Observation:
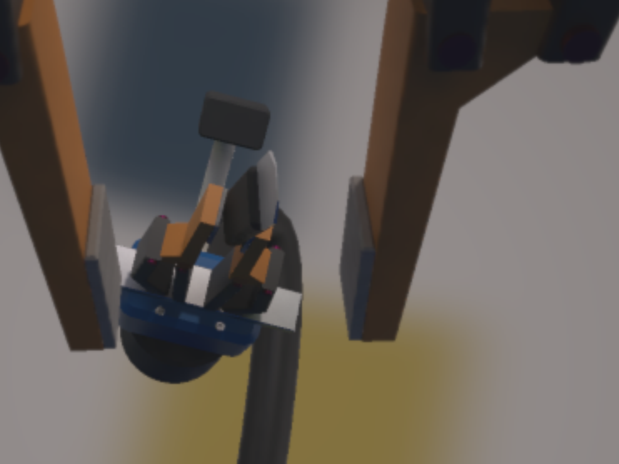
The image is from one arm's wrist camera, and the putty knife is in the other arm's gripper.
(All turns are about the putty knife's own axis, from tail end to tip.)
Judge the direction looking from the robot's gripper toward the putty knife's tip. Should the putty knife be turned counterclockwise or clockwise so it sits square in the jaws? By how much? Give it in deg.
counterclockwise, 18 degrees
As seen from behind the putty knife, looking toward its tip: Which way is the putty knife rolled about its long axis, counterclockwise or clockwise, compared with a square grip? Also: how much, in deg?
clockwise, 18 degrees
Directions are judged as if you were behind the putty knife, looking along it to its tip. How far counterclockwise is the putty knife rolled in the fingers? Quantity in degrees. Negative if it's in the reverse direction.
-18
